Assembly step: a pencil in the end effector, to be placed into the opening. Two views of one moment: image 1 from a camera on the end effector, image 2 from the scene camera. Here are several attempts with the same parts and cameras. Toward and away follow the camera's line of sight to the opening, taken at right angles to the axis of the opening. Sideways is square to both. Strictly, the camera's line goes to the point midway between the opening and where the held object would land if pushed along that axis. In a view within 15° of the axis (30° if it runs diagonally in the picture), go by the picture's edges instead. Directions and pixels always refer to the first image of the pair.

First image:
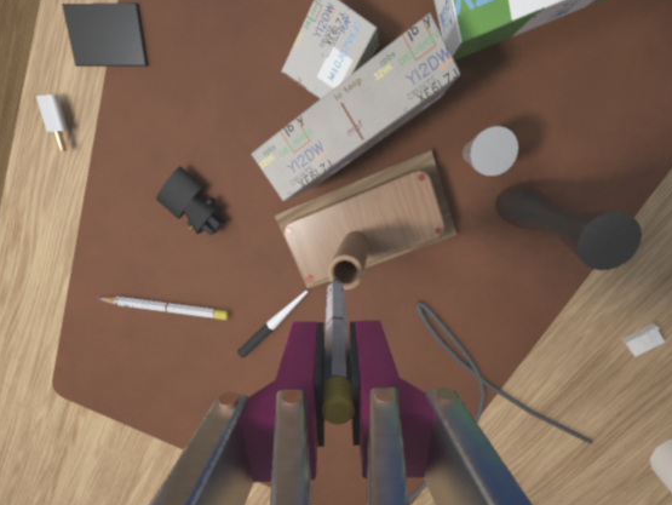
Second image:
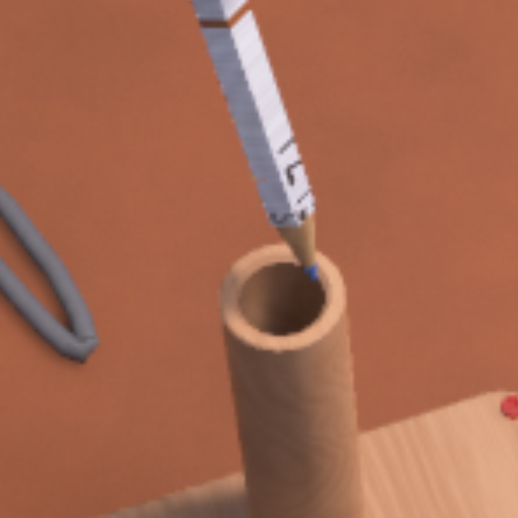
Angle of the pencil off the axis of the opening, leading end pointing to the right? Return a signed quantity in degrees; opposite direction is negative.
-7
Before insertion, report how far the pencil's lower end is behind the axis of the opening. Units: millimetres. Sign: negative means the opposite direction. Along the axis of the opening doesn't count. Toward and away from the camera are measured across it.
4

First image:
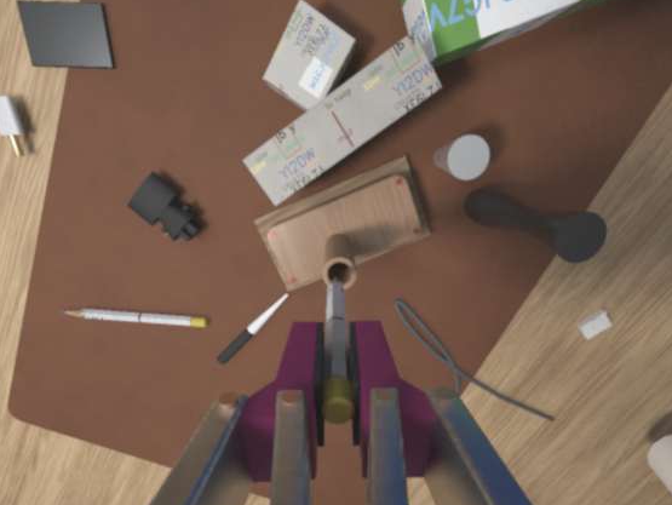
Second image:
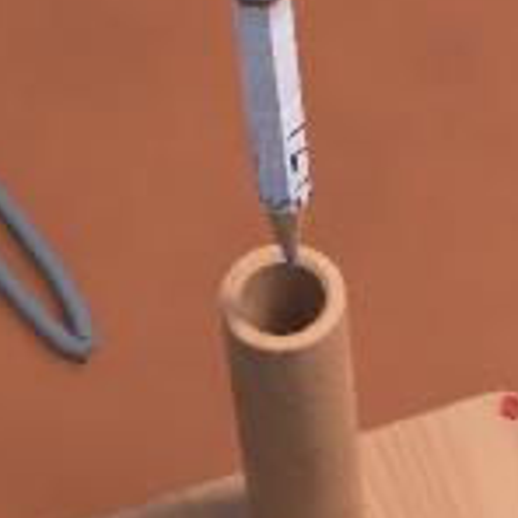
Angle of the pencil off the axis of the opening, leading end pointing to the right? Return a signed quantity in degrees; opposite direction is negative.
0
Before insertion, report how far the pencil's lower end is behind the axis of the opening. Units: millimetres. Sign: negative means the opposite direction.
-1

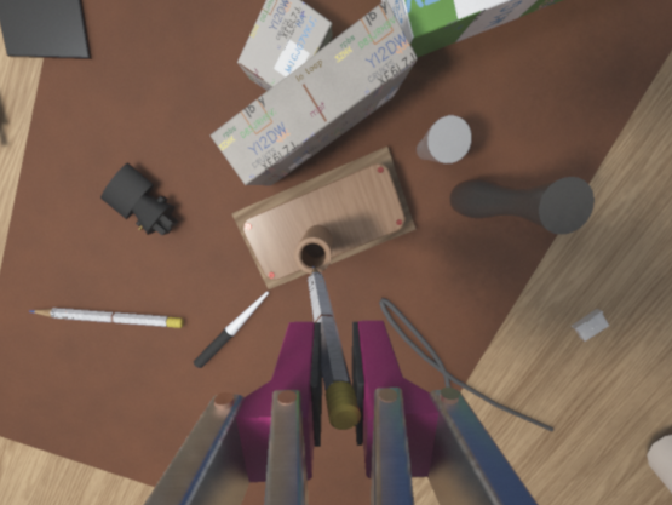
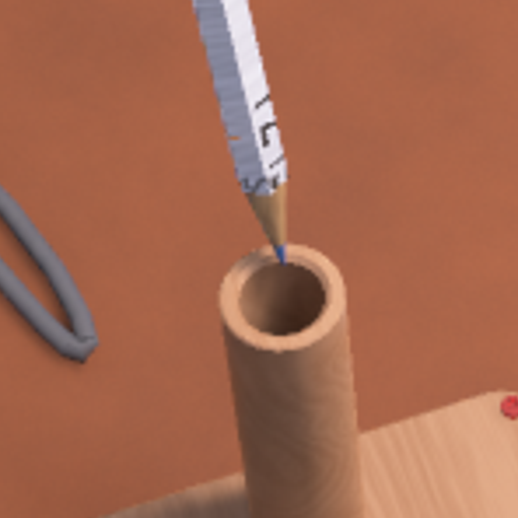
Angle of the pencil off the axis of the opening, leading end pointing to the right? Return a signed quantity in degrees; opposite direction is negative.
-6
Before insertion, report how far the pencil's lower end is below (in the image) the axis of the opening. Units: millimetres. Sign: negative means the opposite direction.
6
